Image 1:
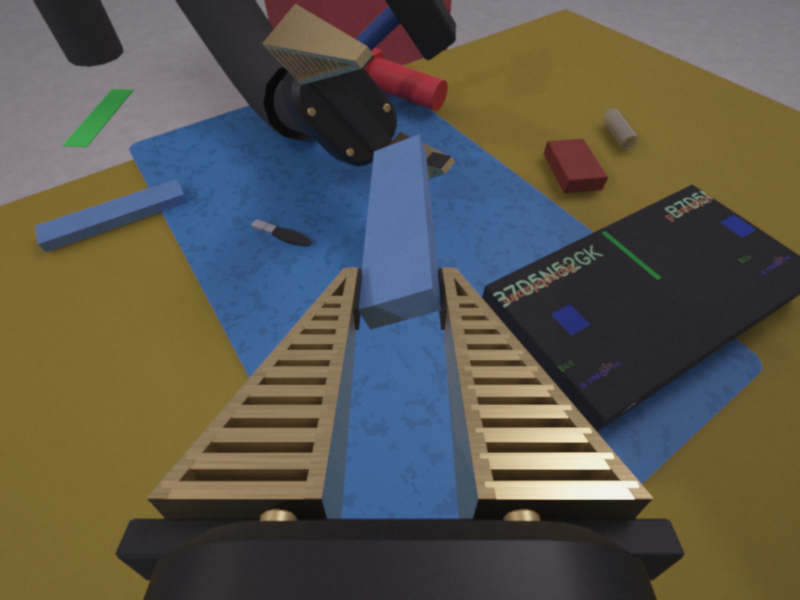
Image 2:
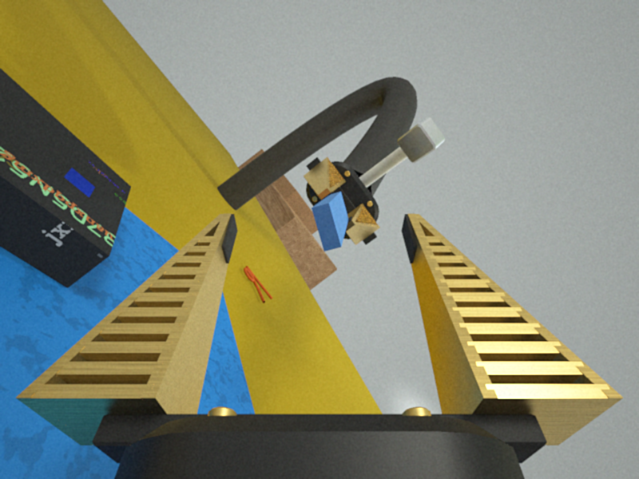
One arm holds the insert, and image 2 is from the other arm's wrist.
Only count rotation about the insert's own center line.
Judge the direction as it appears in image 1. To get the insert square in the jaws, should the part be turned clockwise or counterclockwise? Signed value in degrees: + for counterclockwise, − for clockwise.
-21
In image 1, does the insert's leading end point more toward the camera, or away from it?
Away
